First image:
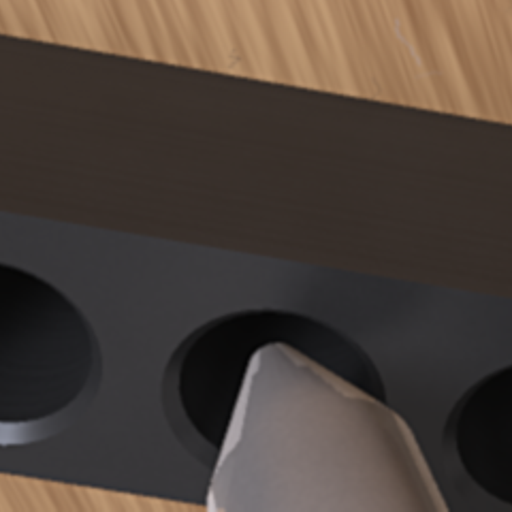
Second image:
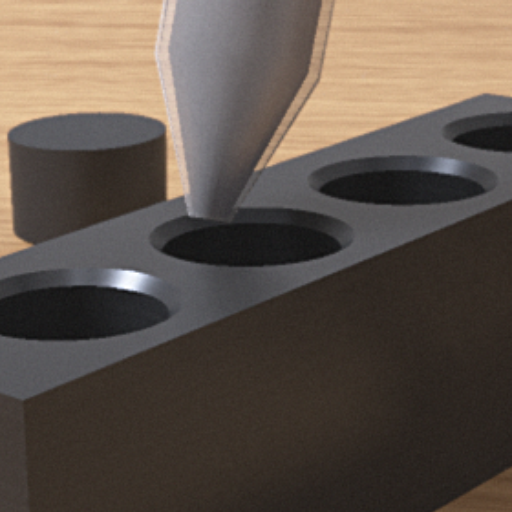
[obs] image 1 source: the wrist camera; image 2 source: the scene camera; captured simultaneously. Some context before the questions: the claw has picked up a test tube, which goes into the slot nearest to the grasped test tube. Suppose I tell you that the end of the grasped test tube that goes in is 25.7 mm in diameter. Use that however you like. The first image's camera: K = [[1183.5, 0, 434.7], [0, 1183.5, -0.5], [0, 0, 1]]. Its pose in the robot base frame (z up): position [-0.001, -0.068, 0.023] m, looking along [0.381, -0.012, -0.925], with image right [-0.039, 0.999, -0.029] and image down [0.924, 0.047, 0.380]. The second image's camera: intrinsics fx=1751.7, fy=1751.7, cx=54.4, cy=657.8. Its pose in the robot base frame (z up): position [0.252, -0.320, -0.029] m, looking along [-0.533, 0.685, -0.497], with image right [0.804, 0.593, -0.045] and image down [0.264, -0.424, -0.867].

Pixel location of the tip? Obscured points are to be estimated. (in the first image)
[273, 363]

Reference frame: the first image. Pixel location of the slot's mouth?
[273, 402]

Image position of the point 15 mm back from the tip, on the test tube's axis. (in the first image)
[299, 438]

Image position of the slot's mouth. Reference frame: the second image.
[251, 235]

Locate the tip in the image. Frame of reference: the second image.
[209, 220]

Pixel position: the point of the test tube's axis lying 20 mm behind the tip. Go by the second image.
[233, 88]

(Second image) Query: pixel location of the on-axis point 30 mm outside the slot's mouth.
[253, 32]

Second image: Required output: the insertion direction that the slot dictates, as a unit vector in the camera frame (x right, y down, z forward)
[0.05, 0.87, 0.50]

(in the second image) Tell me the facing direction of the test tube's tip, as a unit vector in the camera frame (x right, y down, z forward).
[-0.17, 0.96, 0.21]

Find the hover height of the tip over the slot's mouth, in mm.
1

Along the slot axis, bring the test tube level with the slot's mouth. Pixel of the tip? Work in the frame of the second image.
[209, 228]

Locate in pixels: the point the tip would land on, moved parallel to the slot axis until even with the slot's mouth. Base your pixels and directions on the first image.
[274, 357]

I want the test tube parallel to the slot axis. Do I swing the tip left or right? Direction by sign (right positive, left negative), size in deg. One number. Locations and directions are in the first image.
21

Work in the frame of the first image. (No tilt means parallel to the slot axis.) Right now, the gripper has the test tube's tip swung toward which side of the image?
Left

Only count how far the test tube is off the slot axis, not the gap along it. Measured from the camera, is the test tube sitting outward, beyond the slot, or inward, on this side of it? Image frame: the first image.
Inward

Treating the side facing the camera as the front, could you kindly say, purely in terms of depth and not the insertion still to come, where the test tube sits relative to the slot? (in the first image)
In front of it
